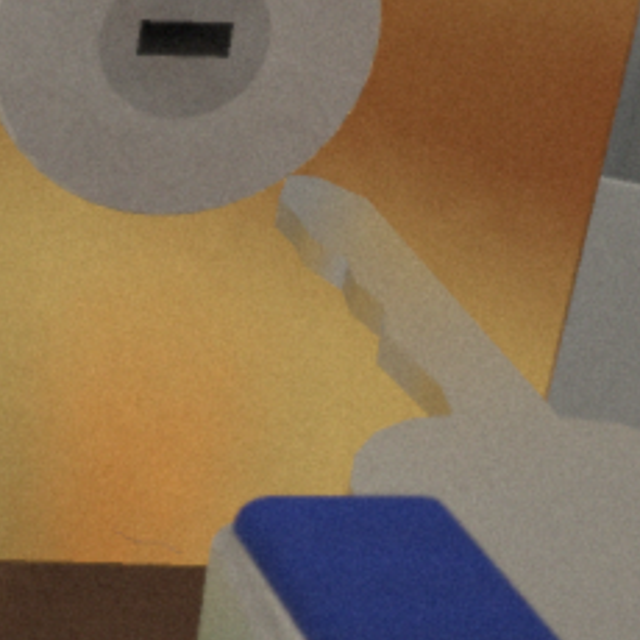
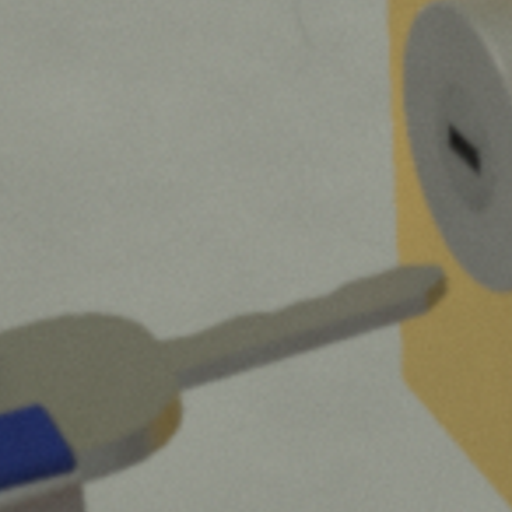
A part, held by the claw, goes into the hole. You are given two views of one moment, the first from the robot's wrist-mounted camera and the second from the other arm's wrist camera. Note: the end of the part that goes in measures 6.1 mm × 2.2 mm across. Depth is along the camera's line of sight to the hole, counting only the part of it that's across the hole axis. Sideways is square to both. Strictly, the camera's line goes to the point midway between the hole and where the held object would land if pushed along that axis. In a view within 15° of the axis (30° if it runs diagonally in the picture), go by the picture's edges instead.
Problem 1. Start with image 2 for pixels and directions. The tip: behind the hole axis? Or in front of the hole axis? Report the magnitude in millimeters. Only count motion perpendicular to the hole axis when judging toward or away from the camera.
1 mm in front
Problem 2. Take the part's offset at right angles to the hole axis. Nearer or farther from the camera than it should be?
nearer
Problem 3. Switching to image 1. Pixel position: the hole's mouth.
(184, 38)
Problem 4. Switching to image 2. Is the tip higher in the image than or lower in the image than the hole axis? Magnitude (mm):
11 mm lower
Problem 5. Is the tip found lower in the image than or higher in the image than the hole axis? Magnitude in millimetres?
11 mm lower
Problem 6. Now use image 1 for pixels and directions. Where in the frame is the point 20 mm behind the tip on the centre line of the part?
(442, 367)
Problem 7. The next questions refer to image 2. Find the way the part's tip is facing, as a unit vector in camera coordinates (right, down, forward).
[0.89, -0.29, 0.35]
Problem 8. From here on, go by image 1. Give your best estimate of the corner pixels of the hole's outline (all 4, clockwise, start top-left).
(140, 19), (233, 22), (228, 57), (135, 54)
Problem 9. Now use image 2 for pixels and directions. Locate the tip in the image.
(443, 278)
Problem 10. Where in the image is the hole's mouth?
(464, 148)
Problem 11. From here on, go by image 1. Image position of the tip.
(299, 189)
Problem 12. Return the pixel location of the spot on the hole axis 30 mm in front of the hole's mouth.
(405, 237)
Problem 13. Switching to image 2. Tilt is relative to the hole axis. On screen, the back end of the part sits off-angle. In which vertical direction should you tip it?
Up
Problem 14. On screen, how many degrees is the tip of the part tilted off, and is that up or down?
2°, up
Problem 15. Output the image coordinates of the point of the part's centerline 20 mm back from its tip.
(236, 343)
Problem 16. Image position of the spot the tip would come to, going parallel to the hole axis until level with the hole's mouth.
(499, 263)
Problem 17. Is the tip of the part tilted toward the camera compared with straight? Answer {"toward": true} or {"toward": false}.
{"toward": true}
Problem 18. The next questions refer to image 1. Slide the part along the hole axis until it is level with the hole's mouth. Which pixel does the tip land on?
(263, 155)
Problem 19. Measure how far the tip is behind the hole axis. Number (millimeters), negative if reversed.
11
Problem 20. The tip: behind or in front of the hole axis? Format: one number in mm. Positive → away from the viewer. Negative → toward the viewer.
11
